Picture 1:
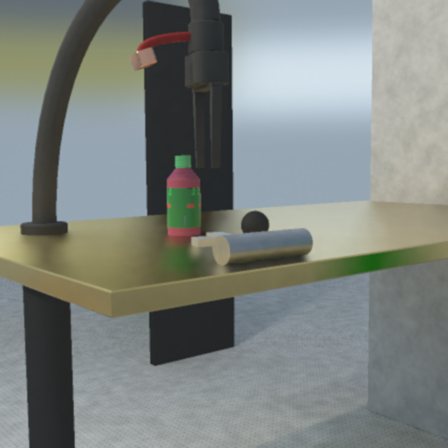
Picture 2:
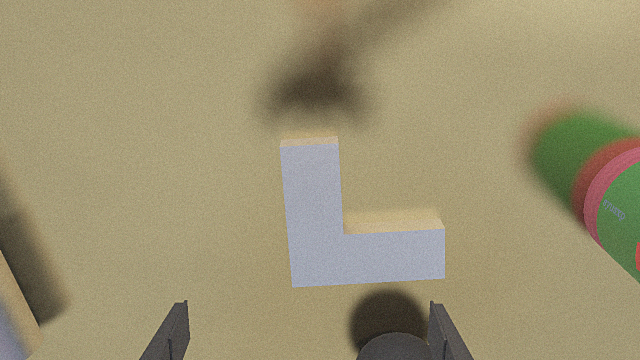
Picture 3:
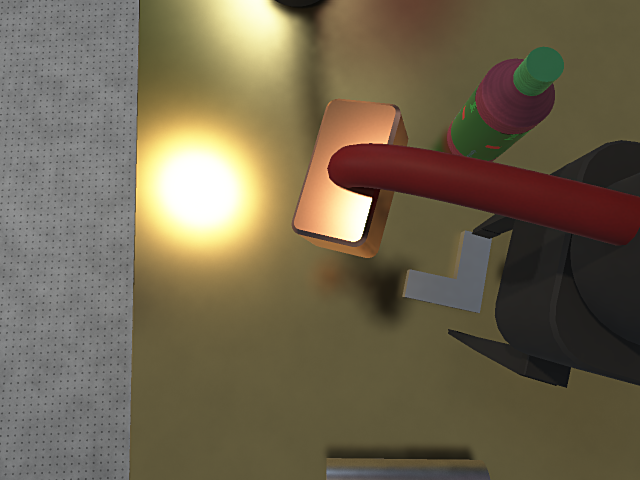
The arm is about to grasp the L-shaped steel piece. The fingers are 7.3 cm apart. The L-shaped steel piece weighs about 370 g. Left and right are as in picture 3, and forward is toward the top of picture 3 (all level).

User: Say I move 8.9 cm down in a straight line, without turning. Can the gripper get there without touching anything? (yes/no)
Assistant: yes
